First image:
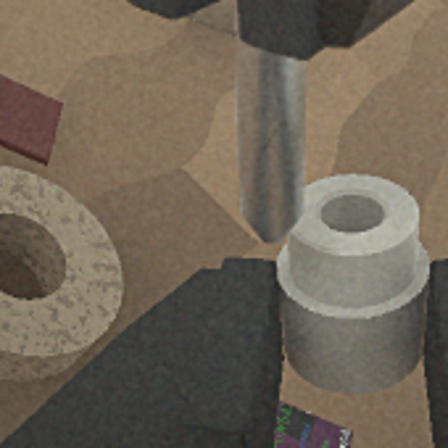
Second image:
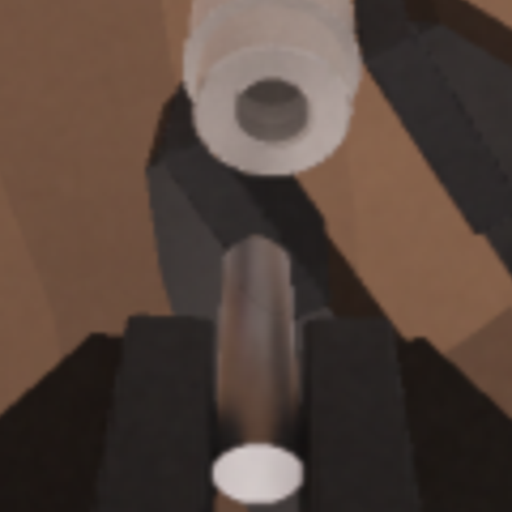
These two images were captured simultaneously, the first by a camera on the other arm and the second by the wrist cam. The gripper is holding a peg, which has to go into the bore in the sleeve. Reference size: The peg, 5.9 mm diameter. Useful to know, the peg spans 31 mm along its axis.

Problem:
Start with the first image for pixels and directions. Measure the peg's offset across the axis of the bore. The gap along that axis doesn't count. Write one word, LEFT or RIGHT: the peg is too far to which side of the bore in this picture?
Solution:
LEFT

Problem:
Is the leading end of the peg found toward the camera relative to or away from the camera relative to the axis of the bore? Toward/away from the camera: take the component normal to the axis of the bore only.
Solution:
toward

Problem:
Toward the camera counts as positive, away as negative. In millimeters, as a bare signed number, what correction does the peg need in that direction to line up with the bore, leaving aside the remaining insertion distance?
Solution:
-9.2

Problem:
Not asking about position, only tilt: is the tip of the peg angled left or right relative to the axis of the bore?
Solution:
left

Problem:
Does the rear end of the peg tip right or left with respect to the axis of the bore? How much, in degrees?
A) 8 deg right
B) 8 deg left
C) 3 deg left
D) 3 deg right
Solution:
D
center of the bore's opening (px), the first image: (352, 209)
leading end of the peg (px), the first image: (272, 236)
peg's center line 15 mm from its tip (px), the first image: (271, 102)
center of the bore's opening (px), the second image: (272, 114)
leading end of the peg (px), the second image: (256, 245)
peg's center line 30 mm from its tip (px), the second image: (257, 461)
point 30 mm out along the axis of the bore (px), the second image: (272, 323)
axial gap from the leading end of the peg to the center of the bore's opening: 4.4 mm
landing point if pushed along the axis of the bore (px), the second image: (256, 218)
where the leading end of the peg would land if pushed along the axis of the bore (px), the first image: (275, 268)

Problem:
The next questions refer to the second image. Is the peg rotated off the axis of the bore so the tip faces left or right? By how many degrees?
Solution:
left, 1 deg
